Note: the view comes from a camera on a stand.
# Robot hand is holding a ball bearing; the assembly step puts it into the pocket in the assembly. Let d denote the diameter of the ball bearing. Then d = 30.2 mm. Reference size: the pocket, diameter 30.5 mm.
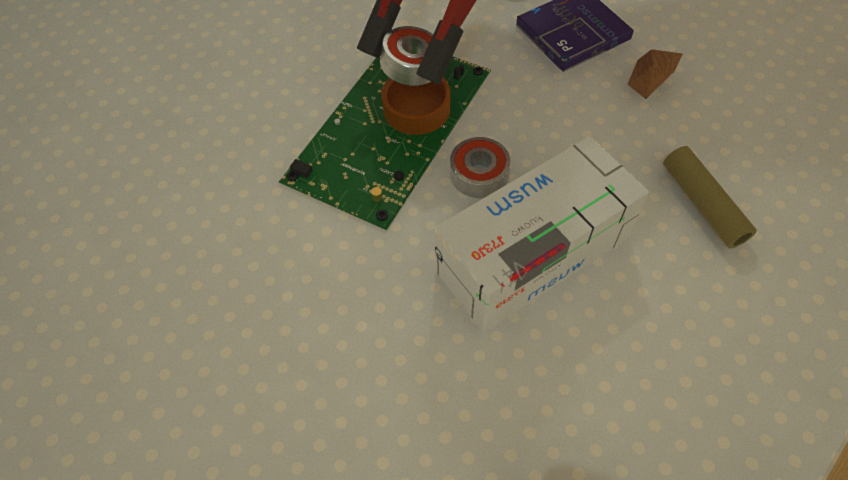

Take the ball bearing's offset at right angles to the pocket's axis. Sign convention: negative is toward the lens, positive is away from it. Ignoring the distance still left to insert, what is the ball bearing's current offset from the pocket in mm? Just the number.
1

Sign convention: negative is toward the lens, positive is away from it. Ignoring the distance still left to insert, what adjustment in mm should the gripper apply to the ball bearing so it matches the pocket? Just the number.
-1

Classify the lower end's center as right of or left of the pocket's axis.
Left

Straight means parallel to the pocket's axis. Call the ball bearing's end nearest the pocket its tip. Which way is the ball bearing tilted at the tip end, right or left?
Left

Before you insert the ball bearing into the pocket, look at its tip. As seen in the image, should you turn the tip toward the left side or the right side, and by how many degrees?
The right side, 11 degrees

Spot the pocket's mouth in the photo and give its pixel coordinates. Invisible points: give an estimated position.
(415, 92)

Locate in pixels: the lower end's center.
(409, 64)

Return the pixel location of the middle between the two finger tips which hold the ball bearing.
(396, 66)

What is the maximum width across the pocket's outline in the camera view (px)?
58 px

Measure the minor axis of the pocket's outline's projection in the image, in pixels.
43 px

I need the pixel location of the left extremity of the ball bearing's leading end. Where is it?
(380, 61)

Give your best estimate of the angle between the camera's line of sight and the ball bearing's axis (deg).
49°

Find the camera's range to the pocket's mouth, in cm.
35.2 cm

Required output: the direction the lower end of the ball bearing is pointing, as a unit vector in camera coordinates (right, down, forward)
[-0.16, 0.54, 0.83]

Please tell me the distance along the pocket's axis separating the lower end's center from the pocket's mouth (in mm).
19 mm

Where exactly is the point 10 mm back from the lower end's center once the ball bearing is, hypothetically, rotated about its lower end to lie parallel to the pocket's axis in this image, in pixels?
(408, 48)

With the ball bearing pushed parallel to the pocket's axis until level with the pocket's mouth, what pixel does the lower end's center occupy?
(411, 90)
